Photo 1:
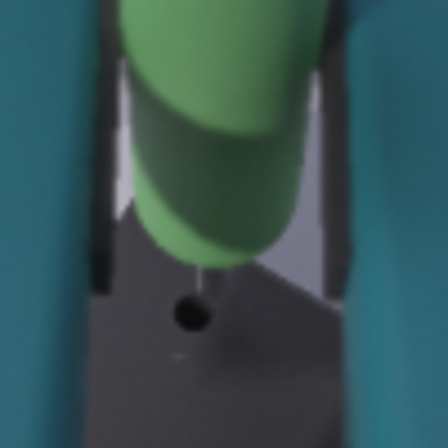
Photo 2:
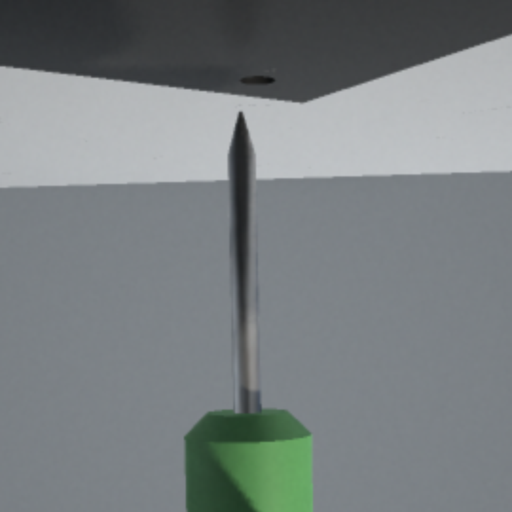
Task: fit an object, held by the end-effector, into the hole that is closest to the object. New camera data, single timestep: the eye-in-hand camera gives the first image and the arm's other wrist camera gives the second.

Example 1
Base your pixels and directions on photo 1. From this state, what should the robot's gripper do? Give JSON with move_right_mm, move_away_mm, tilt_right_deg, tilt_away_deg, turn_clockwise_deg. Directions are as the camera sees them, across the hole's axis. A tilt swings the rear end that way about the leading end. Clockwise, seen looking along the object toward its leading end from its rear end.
{"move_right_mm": -1.4, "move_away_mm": -0.6, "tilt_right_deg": 1, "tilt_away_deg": 6, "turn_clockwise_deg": 0}
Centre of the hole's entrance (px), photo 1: (192,313)
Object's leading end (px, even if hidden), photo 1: (212,294)
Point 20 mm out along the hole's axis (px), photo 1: (197,209)
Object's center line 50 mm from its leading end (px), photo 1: (220,65)
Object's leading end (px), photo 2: (240,112)
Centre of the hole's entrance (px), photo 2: (257,80)
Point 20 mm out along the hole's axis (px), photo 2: (259,315)
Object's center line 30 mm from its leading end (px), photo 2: (248,456)
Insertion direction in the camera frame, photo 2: [-0.01, -0.99, -0.16]
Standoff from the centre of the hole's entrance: 2.4 mm
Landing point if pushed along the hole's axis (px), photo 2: (240,82)
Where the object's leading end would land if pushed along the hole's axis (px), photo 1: (211,306)
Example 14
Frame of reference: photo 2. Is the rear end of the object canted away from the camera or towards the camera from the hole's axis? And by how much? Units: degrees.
Towards, 6°
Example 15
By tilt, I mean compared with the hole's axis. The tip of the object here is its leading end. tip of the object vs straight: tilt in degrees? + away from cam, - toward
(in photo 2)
+6°
